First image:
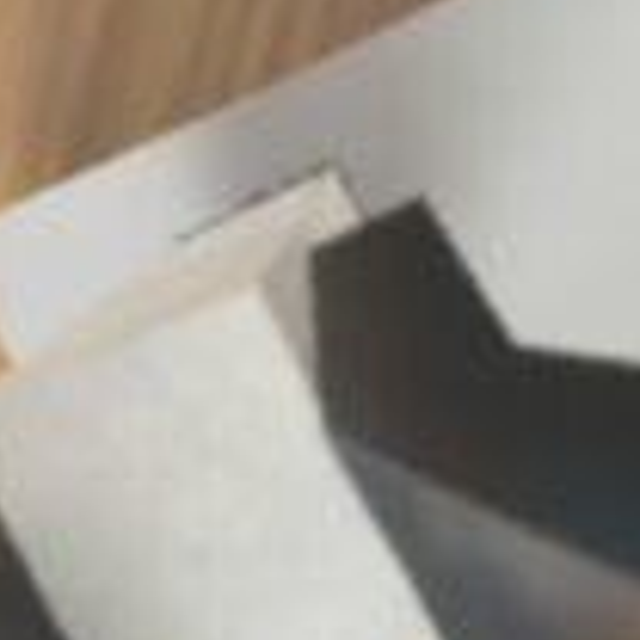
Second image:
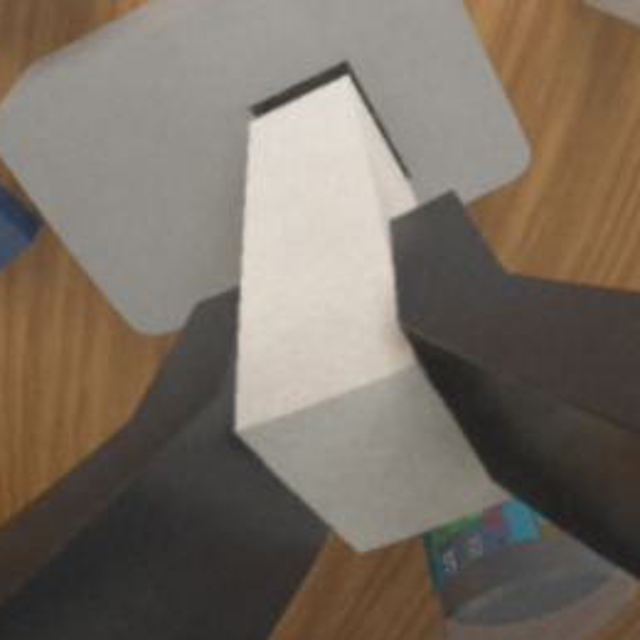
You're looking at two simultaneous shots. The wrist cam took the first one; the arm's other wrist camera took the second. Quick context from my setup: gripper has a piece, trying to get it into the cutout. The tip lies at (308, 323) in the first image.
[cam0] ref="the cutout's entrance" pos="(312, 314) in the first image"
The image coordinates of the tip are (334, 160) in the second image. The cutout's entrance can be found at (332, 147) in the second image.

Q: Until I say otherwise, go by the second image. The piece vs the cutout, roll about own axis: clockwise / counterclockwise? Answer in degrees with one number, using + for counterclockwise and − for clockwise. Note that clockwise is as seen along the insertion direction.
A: 0
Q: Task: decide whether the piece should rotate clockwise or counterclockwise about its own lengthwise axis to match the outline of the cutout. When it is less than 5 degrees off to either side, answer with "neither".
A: neither
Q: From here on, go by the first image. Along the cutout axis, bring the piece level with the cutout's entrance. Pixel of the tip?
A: (312, 314)
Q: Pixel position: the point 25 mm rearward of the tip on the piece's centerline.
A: (285, 382)
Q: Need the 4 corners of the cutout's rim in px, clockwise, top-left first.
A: (175, 237), (337, 161), (450, 387), (287, 460)
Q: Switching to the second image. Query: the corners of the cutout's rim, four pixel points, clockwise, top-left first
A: (249, 110), (345, 63), (410, 180), (320, 222)
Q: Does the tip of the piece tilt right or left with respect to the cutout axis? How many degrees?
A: 0 degrees
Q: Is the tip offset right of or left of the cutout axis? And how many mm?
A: 0 mm
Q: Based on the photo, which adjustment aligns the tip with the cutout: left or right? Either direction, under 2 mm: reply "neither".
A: neither
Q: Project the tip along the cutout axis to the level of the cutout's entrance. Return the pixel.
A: (332, 147)
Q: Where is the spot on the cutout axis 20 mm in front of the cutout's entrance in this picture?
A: (341, 206)
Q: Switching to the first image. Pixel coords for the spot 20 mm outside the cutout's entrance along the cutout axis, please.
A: (296, 356)
